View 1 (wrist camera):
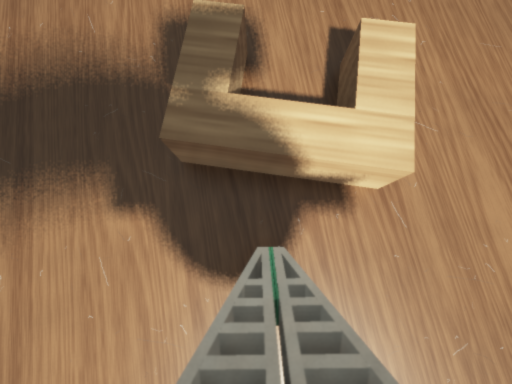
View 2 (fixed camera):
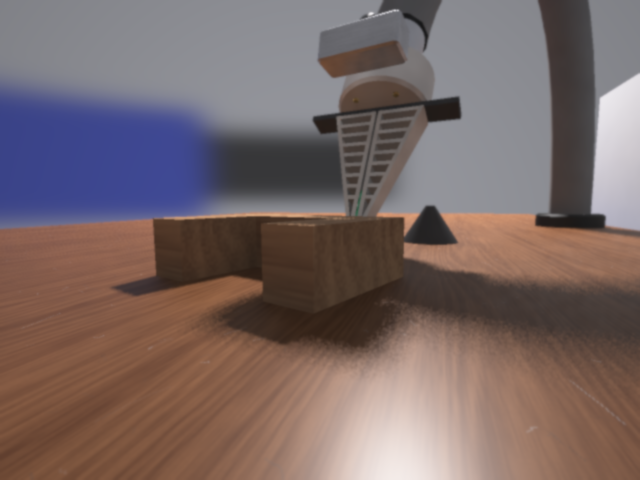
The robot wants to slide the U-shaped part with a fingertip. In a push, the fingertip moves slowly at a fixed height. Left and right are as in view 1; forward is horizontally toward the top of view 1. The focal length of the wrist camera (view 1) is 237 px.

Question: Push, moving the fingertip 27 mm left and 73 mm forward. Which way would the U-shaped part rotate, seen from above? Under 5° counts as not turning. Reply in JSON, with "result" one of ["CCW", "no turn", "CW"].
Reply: {"result": "CW"}

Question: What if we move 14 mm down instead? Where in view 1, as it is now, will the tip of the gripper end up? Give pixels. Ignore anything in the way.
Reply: [268, 256]

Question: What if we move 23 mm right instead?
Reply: [320, 258]
